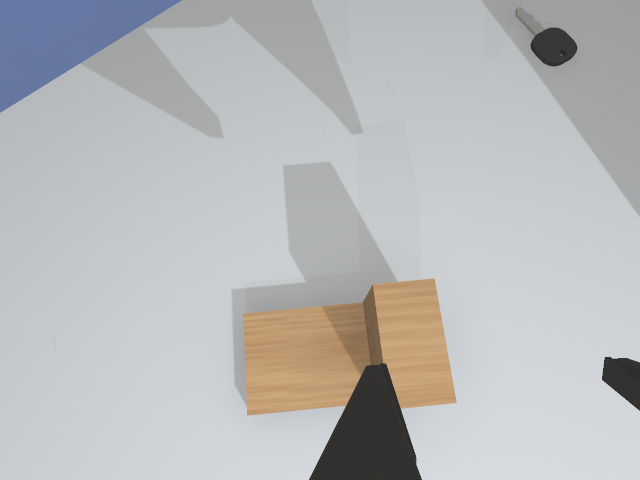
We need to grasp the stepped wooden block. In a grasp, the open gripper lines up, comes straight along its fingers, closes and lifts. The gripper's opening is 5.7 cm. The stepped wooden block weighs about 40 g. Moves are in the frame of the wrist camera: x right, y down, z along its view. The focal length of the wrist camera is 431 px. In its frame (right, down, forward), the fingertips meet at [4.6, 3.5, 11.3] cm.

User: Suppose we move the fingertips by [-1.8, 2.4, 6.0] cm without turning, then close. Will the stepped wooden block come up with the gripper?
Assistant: Yes
